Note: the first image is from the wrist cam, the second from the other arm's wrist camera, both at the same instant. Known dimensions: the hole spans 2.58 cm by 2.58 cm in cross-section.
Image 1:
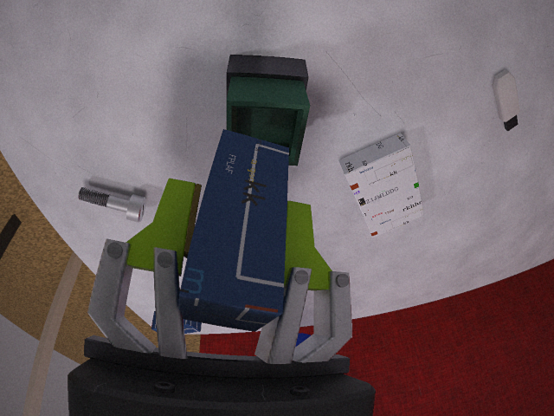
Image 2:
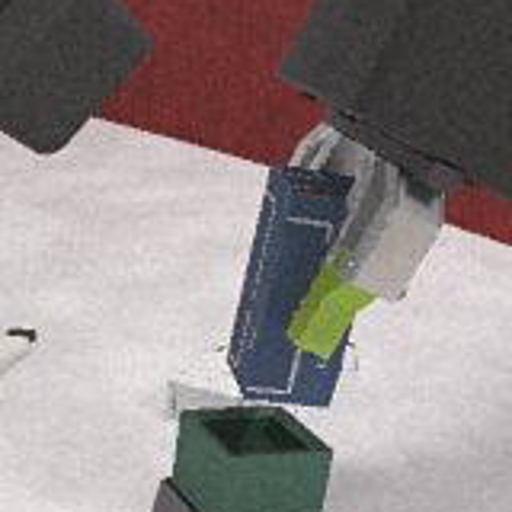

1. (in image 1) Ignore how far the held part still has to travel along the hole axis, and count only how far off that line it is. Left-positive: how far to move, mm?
-7.2 mm
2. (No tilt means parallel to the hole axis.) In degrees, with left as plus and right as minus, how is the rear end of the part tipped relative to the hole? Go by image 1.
+6°
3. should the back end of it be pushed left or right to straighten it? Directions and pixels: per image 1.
right
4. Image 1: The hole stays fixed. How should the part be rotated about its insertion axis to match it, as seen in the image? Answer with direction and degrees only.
counterclockwise 13 degrees
